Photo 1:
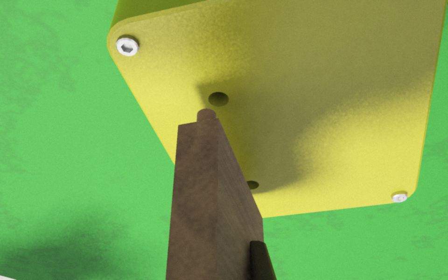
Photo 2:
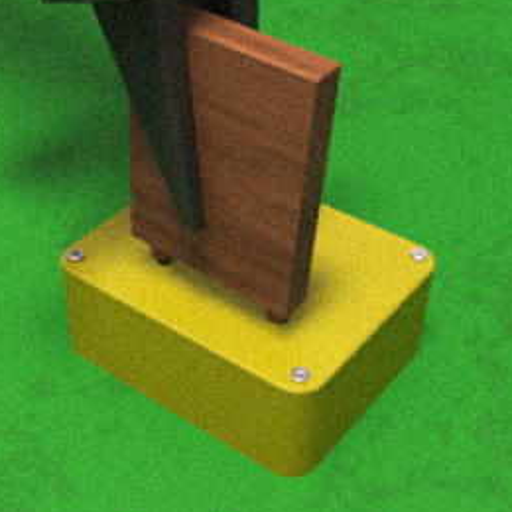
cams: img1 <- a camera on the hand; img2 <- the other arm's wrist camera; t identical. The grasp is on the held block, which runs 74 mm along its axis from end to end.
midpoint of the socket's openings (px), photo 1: (236, 147)
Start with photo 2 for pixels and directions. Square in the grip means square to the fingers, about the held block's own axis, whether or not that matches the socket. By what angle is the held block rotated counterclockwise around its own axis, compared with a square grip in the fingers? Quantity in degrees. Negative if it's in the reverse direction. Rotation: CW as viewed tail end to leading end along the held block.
15
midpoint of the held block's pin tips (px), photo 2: (214, 286)
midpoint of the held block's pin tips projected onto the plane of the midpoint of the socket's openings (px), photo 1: (227, 149)
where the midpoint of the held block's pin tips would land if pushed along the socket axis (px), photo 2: (214, 293)
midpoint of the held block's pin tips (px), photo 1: (227, 156)
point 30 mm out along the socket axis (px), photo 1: (237, 249)
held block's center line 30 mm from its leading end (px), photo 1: (227, 263)
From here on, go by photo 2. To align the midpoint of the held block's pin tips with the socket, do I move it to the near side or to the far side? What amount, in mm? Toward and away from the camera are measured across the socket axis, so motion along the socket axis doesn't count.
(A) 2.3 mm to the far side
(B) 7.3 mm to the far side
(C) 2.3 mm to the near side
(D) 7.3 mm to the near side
A
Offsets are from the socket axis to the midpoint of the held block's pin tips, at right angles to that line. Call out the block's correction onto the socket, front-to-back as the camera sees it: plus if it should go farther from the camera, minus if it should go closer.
+2.3 mm
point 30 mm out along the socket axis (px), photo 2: (220, 196)
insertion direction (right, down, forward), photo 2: [0.02, 0.75, 0.66]
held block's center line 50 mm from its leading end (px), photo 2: (224, 126)
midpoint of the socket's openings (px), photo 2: (220, 287)
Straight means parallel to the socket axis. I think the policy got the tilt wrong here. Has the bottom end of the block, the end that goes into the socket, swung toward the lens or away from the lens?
away
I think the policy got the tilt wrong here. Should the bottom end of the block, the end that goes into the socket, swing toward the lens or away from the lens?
toward
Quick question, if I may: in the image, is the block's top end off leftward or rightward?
It is off 2° rightward.
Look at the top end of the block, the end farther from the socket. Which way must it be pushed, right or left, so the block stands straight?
Left
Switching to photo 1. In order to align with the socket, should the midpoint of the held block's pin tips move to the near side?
yes
